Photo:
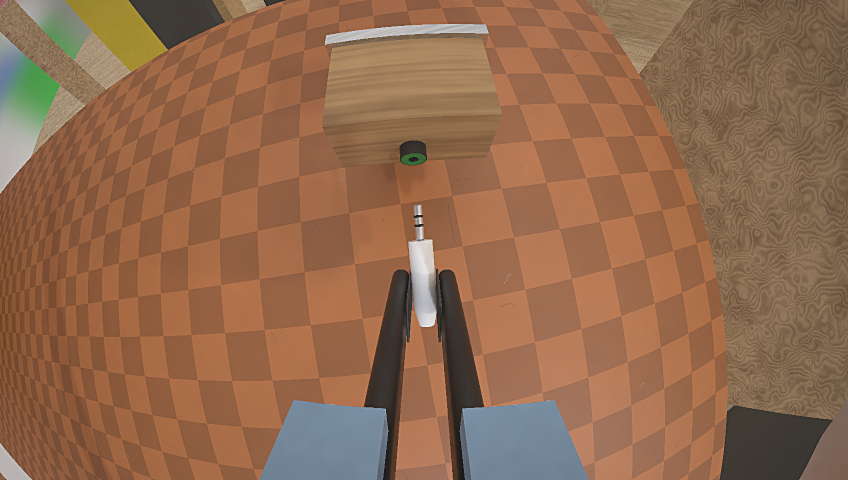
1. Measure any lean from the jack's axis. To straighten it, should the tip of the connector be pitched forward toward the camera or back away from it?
The tip should be pitched back away from the camera.
